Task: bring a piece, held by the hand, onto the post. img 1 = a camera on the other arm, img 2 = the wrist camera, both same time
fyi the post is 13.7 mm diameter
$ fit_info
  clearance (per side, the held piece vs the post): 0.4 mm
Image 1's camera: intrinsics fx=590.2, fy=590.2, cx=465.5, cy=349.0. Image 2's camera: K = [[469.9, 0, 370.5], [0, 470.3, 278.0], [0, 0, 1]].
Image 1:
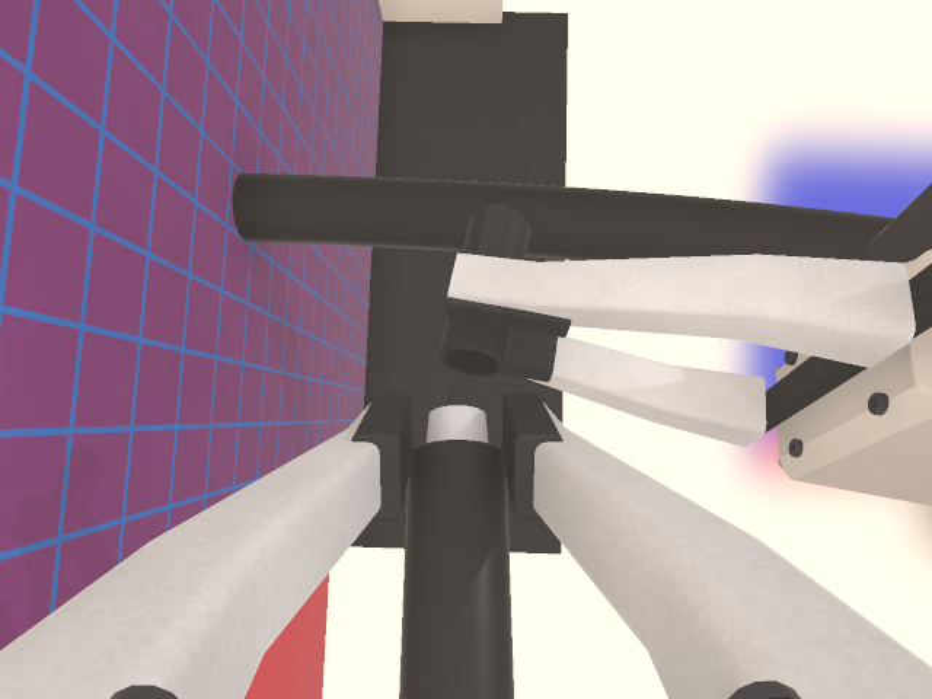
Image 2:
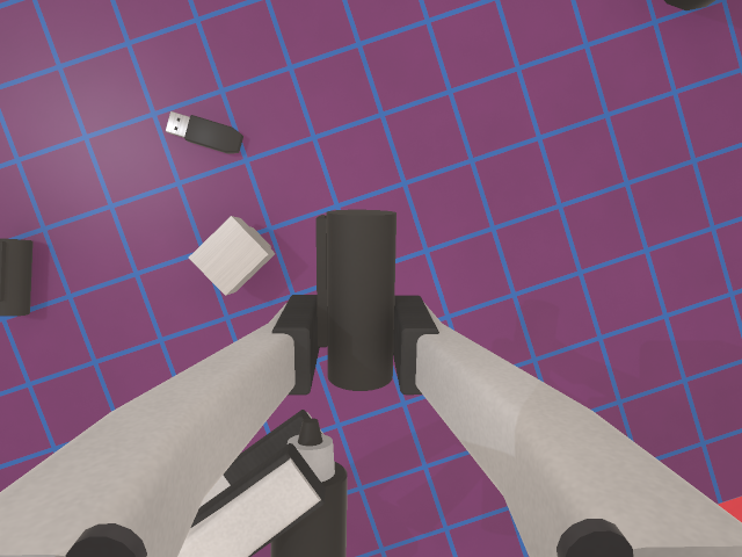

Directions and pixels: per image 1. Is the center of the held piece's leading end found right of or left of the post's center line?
Right
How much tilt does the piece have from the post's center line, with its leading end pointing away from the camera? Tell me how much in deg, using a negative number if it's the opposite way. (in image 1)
0
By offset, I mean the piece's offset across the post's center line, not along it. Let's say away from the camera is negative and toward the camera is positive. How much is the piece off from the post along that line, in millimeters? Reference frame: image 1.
-13 mm
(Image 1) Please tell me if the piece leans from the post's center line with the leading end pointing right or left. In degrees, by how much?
Left, 11°
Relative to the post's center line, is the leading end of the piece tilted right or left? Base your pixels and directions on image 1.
Left
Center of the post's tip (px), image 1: (457, 390)
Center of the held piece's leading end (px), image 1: (471, 363)
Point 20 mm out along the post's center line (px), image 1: (457, 312)
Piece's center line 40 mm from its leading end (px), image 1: (498, 235)
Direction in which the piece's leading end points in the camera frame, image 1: [-0.19, 0.89, -0.42]
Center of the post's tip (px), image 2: (310, 420)
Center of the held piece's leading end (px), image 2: (360, 377)
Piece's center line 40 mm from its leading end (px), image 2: (361, 225)
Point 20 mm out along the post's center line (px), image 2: (311, 347)
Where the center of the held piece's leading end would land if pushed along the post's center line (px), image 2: (359, 425)
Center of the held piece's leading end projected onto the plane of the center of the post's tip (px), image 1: (472, 411)
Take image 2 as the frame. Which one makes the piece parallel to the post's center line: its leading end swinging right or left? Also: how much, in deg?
Left, 1°
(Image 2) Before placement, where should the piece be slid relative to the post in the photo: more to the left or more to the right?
It should be slid more to the left.
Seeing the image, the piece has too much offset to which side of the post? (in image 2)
The right
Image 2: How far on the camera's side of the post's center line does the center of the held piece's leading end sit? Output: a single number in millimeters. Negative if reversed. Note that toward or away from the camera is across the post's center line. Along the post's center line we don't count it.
4
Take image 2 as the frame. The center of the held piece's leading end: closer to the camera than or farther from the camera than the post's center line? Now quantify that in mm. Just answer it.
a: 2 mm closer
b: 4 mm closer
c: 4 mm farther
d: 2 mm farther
b
